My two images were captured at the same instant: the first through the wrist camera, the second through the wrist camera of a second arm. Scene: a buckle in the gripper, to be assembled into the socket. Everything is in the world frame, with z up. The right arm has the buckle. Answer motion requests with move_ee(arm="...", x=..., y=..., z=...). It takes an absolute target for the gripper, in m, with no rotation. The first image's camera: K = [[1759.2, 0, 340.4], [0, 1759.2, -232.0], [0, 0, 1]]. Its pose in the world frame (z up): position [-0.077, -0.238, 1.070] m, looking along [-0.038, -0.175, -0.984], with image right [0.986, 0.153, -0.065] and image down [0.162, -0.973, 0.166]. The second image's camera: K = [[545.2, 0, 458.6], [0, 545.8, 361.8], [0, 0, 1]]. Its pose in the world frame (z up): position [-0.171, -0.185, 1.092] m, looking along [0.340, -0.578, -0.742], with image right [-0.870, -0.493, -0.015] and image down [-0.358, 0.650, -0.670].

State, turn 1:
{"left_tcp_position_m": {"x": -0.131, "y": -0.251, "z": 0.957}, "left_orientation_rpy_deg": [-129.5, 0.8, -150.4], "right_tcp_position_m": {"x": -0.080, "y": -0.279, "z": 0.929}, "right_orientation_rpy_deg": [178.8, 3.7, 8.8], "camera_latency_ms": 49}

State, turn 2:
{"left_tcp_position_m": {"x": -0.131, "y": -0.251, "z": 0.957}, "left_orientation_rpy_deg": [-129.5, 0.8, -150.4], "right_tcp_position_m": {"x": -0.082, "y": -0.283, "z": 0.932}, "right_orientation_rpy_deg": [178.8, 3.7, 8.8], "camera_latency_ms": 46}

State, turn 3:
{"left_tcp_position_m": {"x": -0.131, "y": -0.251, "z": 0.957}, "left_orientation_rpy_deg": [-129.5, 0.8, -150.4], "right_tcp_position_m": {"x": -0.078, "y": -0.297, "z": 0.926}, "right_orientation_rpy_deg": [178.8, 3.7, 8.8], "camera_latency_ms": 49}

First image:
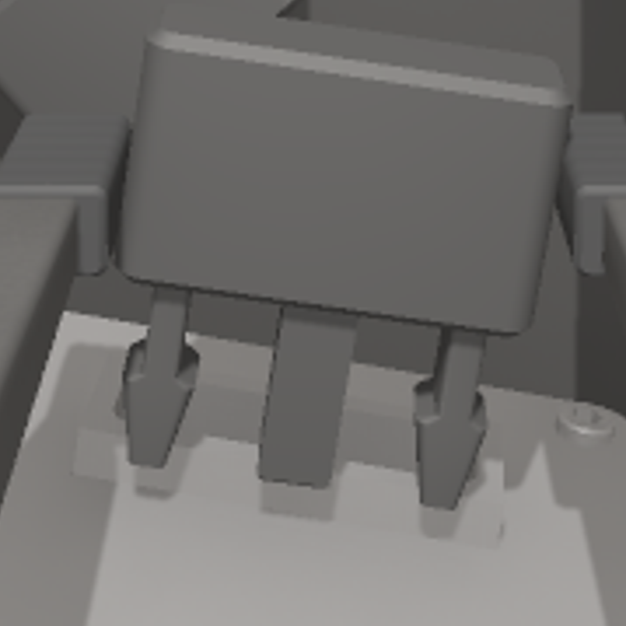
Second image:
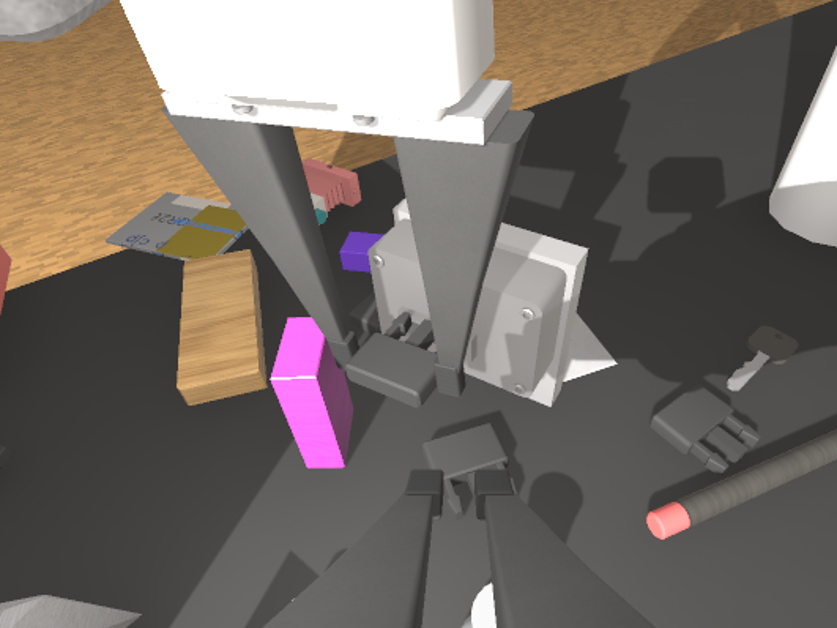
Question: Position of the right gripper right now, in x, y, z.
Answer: {"x": -0.078, "y": -0.297, "z": 0.926}

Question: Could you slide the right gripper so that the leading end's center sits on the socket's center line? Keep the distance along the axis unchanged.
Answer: move_ee(arm="right", x=-0.078, y=-0.297, z=0.920)

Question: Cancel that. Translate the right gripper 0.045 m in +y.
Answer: move_ee(arm="right", x=-0.078, y=-0.252, z=0.926)
